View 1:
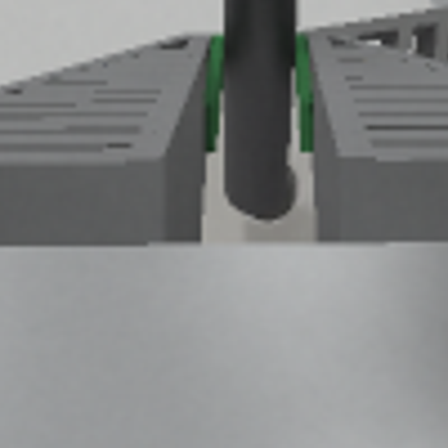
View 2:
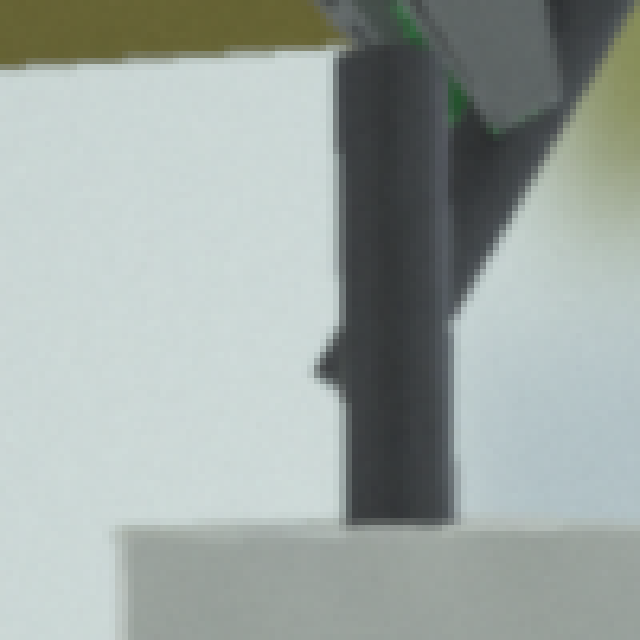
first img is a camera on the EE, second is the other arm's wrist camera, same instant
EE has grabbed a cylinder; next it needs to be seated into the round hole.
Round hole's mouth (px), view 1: (267, 187)
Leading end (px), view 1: (255, 186)
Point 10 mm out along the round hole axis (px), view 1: (268, 183)
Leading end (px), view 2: (353, 396)
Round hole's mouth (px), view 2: (364, 522)
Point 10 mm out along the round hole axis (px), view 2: (360, 380)
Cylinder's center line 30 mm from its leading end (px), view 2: (559, 38)
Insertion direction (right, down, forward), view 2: [0.03, 1.00, 0.01]
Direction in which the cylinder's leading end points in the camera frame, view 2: [-0.49, 0.87, -0.06]
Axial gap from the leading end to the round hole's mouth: 8.9 mm
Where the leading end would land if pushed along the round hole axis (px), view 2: (357, 521)
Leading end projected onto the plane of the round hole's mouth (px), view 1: (255, 190)
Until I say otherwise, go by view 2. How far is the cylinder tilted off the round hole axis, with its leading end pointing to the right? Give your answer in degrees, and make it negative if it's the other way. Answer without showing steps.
-31.2
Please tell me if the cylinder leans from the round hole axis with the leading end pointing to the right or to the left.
Left
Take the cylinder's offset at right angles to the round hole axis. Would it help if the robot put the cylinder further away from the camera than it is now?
No
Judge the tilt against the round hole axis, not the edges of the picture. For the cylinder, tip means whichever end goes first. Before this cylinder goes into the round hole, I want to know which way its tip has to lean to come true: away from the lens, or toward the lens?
Away from the lens
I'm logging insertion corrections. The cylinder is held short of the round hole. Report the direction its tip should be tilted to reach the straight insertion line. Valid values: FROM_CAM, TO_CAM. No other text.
FROM_CAM
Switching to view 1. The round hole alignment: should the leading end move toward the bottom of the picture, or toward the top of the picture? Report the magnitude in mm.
Up, 0.3 mm
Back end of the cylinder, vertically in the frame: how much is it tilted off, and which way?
31.4°, up
